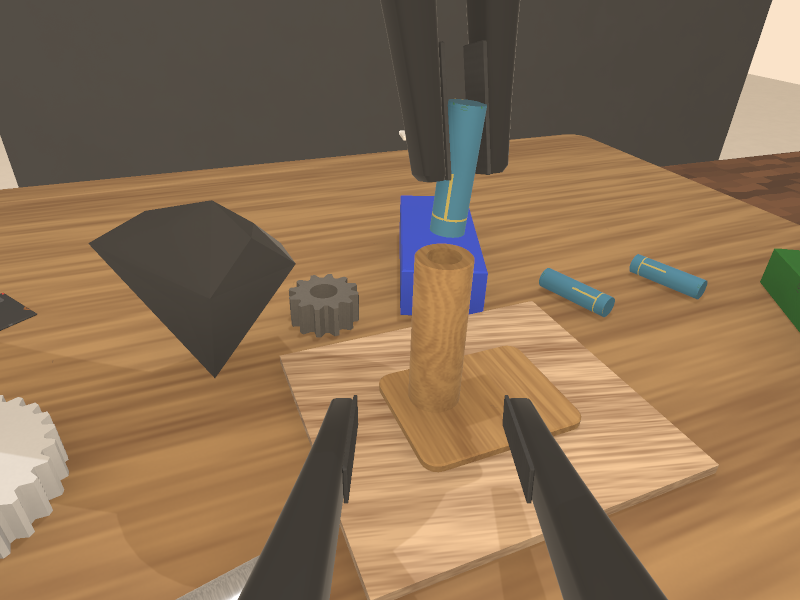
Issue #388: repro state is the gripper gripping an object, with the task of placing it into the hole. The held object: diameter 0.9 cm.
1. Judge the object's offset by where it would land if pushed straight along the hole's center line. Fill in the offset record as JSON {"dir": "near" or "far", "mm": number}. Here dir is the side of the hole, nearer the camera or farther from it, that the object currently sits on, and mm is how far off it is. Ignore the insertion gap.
{"dir": "near", "mm": 2.8}
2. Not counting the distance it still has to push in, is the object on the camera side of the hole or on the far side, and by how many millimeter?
On the camera side, 2.8 mm.
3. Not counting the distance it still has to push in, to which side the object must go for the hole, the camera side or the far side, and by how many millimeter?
To the far side, 2.8 mm.
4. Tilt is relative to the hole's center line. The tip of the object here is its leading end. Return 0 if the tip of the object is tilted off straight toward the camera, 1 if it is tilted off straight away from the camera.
0
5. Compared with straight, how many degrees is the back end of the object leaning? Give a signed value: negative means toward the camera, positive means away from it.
+4°
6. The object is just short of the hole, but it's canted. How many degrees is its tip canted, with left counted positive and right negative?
+4°
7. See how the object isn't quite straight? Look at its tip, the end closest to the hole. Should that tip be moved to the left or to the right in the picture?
Right
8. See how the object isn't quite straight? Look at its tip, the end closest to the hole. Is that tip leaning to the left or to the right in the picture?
Left
